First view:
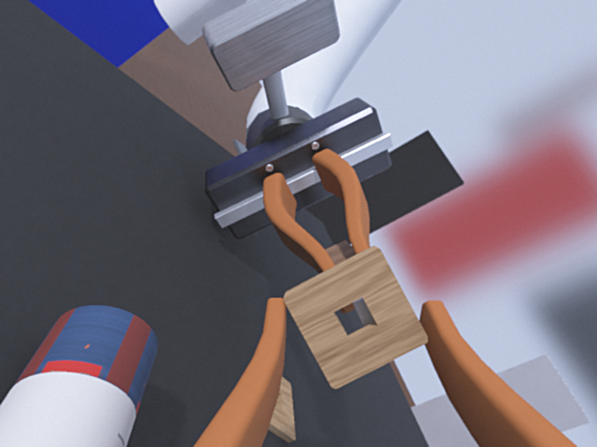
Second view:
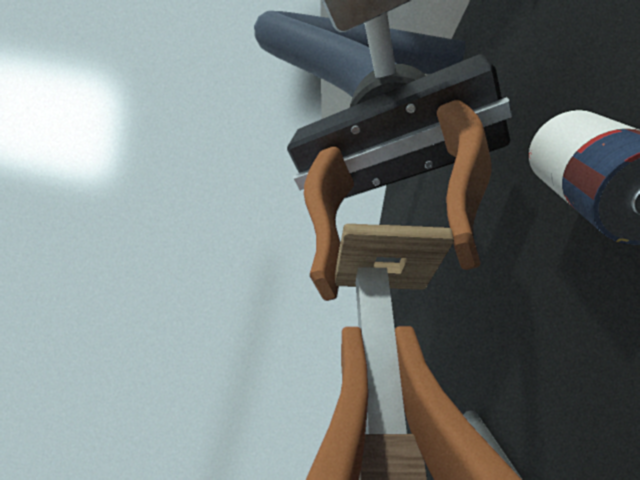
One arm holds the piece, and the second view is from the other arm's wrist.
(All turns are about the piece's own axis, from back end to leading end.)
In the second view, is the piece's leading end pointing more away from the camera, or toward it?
toward

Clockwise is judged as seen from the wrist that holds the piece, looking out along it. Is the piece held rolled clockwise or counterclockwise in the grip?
counterclockwise
